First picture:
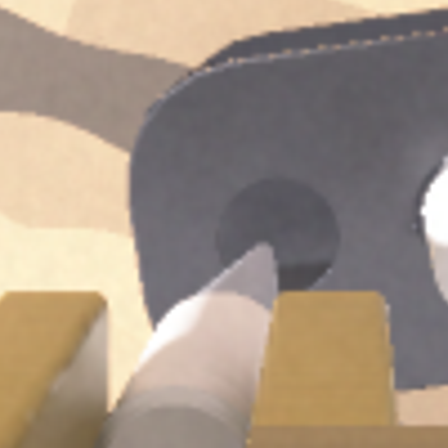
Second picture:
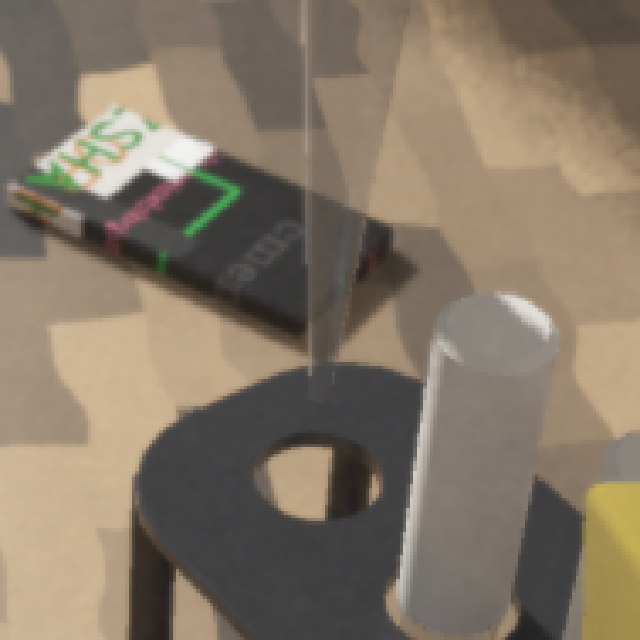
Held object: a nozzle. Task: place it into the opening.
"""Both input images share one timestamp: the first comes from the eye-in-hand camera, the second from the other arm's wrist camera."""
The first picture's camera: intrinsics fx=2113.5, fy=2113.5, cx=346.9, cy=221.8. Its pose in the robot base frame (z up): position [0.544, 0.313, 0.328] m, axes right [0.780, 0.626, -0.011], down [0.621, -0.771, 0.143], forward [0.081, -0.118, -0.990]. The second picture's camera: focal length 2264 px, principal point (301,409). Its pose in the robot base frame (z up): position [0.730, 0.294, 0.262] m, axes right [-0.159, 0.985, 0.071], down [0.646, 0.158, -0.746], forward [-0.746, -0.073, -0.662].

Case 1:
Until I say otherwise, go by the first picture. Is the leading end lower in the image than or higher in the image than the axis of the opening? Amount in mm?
0.0 mm
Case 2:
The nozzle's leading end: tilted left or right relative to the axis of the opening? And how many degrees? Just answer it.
Right, 1°
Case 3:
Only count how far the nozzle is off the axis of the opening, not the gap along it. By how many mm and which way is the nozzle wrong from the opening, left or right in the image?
1.1 mm left
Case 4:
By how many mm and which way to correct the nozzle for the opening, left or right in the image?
1.1 mm right
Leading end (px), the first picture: (263,253)
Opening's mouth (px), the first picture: (278,238)
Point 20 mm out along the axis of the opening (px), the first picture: (269,268)
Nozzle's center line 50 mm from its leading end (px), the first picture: (224,351)
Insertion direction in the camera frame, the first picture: [0.01, -0.14, 0.99]
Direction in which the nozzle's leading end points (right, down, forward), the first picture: [0.02, -0.14, 0.99]
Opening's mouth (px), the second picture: (318,475)
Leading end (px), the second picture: (319,396)
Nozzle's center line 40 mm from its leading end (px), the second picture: (350,58)
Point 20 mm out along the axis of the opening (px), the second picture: (333,327)
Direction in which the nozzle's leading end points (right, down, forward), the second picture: [-0.06, 0.75, 0.65]
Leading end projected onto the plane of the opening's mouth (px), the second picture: (312,468)
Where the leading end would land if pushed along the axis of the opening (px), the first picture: (267,239)
